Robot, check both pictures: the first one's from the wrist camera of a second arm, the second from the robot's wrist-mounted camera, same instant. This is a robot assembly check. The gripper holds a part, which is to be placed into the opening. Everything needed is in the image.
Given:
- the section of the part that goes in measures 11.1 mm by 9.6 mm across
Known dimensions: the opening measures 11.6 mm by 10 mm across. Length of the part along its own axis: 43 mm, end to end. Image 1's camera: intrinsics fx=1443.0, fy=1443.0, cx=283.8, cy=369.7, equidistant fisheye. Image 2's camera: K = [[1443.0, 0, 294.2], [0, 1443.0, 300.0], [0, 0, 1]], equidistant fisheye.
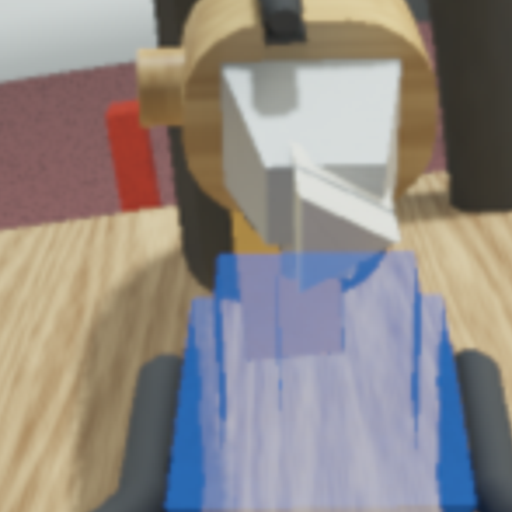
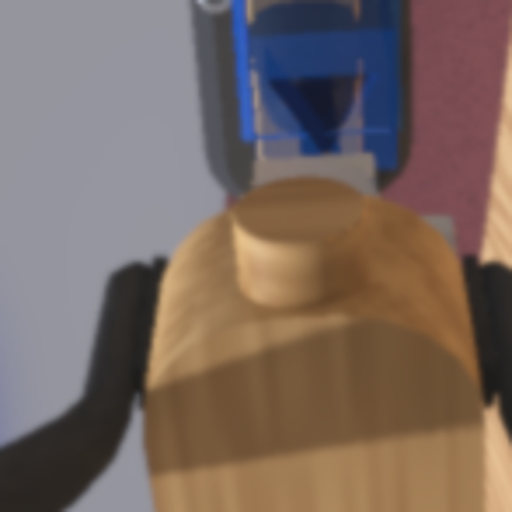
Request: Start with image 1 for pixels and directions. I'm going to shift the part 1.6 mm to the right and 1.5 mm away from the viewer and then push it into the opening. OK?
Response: No. That move goes the wrong way. Tilt the part's rear end 4° to the right and 3° away from the viewer, pivoting on its tip. Move the part 1.6 mm to the left and 1.5 mm away from the viewer. Then slide it straight in.
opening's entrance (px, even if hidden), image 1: [318, 327]
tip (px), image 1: [333, 244]
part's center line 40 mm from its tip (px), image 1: [301, 72]
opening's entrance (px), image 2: [324, 104]
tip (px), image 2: [316, 184]
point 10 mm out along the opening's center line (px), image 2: [330, 156]
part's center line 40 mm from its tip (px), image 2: [317, 454]
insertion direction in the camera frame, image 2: [-0.04, -0.61, 0.79]
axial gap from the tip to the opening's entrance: 12.4 mm
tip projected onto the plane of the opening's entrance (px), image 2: [309, 118]
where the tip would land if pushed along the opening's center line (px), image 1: [335, 311]
